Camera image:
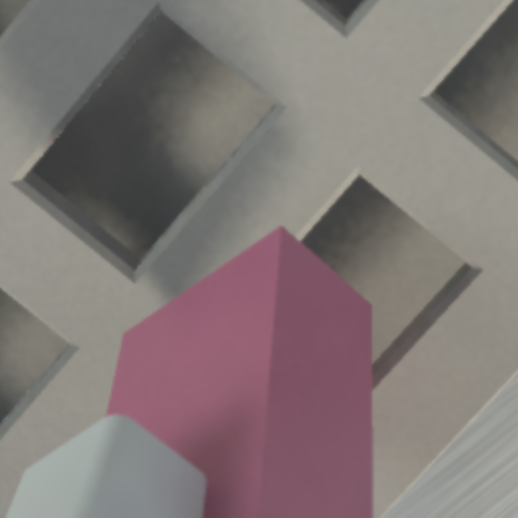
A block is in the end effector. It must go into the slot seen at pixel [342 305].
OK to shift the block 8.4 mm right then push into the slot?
No. Swing the block's tail end 6 degrees left and 19 degrees to the near side, pivoting on its tip. Twist it 10 degrees counterclockwise, as seen from its tail end. Then make that move, and slide it straight in.
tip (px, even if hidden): (247, 311)
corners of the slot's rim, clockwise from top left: (358, 176), (472, 270), (326, 429), (215, 339)
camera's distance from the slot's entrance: 13.6 cm
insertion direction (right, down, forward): [0.06, -0.16, 0.98]
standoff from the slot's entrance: 6.7 mm
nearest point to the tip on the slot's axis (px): (338, 335)
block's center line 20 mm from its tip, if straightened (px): (214, 419)
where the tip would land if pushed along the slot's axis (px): (255, 282)
